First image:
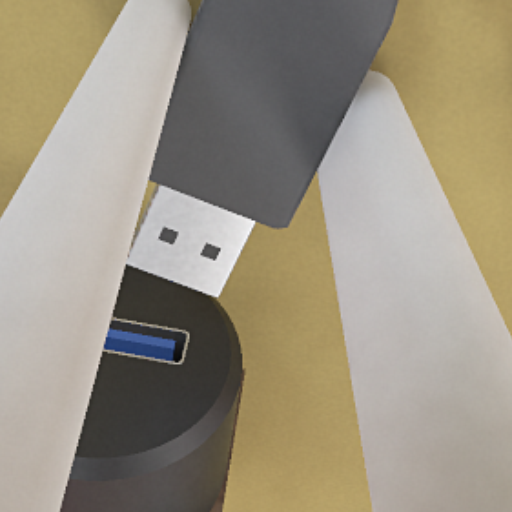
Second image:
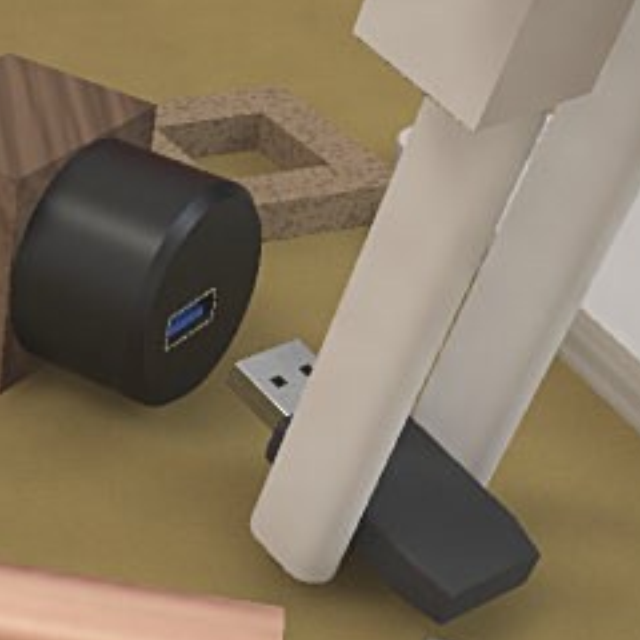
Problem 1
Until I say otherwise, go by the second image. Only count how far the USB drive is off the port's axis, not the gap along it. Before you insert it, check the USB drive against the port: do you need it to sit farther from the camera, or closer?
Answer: Farther
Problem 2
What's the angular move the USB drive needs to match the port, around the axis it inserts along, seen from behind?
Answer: 4 degrees clockwise
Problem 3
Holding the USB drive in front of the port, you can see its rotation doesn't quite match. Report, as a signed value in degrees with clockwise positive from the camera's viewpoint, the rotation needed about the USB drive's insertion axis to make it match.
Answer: +4 degrees
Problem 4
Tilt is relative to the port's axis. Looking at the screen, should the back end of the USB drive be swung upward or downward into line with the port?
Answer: upward
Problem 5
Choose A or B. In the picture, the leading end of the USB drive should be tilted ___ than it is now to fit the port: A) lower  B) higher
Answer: A
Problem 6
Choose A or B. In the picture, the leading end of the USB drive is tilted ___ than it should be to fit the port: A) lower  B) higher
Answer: B
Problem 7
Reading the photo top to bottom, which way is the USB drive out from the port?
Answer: Toward the bottom
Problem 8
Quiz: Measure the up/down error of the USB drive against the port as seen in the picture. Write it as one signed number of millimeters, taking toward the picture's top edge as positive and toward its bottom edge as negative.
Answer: -1.6 mm
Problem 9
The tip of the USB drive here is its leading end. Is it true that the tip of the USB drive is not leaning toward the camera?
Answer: Yes
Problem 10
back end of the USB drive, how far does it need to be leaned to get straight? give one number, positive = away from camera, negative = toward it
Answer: +6°
